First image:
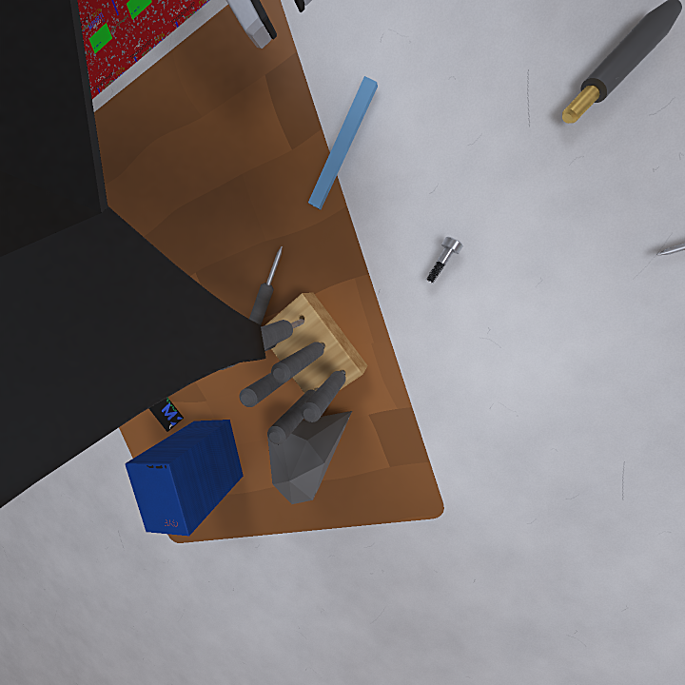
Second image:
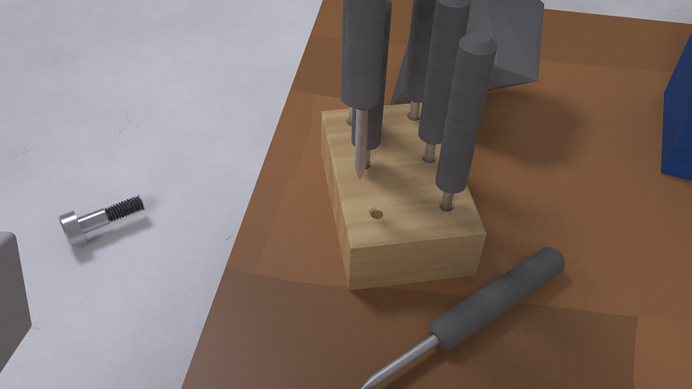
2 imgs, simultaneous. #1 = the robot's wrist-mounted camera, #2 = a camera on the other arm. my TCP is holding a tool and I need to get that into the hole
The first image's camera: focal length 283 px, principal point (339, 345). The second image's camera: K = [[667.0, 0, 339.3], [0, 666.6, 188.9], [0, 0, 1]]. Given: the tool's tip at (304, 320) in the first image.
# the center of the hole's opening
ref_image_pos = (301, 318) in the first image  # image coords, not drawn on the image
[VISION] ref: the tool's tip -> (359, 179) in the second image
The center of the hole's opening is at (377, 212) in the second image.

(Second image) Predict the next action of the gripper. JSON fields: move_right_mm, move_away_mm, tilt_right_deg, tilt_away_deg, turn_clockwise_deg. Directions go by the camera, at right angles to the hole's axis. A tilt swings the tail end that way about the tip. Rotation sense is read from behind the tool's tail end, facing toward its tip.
{"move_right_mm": 6.0, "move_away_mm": -2.5, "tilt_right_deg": 1, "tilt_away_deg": -2, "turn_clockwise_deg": 0}
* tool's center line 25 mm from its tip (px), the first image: (287, 327)
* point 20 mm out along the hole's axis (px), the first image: (288, 322)
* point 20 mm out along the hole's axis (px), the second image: (381, 166)
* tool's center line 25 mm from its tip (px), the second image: (362, 112)
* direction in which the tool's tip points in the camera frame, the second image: [-0.01, 0.72, 0.69]
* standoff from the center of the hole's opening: 11.4 mm
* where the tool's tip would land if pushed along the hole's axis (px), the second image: (358, 205)
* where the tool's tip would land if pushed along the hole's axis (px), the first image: (311, 318)
